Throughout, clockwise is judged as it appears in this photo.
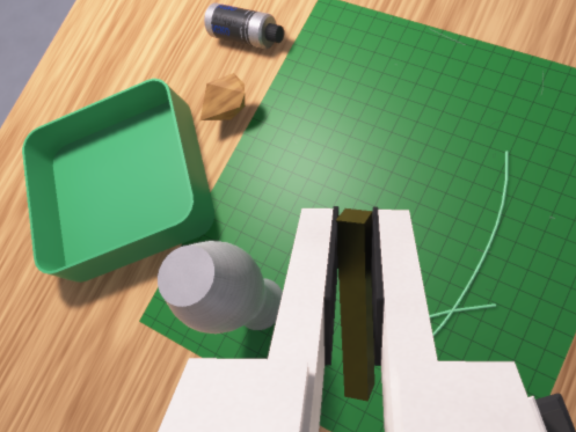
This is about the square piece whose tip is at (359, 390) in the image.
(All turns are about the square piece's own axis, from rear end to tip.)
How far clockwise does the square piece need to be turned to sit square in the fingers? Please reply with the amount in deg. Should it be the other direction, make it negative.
-17.0
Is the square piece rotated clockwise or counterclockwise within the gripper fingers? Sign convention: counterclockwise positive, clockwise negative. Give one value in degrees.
-17.0
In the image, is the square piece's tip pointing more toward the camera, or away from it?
away
